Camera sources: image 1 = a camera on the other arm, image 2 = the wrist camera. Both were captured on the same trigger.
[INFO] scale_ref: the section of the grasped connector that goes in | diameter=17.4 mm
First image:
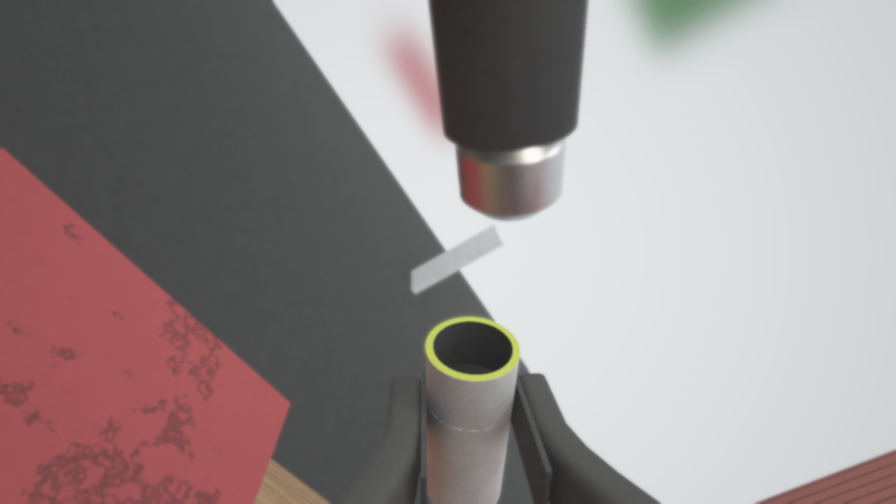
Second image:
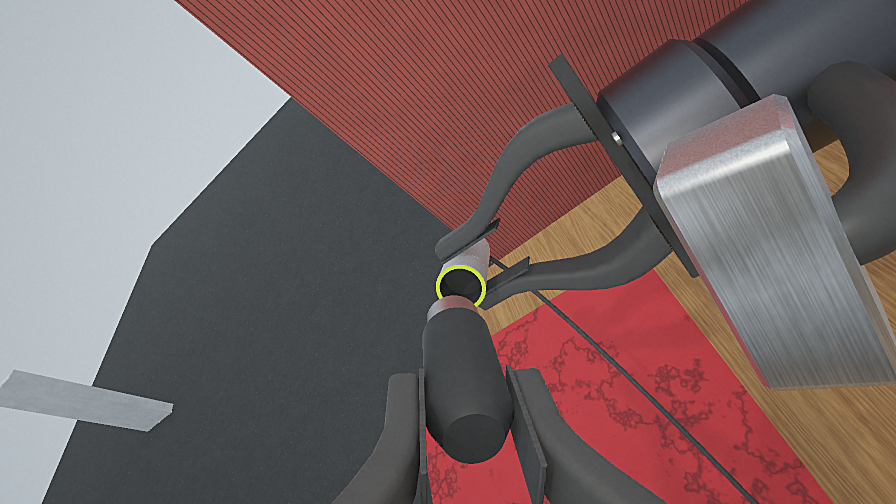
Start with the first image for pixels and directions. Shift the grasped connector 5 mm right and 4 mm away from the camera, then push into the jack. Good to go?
No. That move goes the wrong way. Swing the grasped connector's back end 6° right and 10° away from the camera, pivoting on its tip. Move the grasped connector 5 mm left and 4 mm away from the camera. Then slide it straight in.
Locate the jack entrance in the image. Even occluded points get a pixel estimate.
(472, 345)
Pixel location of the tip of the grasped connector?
(510, 202)
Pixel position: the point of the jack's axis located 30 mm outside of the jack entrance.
(481, 224)
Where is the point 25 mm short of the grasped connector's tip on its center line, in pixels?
(507, 46)
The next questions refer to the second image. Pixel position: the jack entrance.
(460, 288)
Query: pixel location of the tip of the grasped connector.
(452, 315)
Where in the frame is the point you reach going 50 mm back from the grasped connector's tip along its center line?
(471, 423)
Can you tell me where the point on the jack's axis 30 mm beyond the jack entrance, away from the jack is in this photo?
(451, 322)
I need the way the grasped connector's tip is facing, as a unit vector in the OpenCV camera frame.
[-0.07, -0.34, 0.94]
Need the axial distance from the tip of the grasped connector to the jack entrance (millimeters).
36 mm
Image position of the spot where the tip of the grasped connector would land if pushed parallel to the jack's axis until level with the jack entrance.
(463, 275)
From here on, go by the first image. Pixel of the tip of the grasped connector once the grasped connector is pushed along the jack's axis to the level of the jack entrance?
(493, 359)
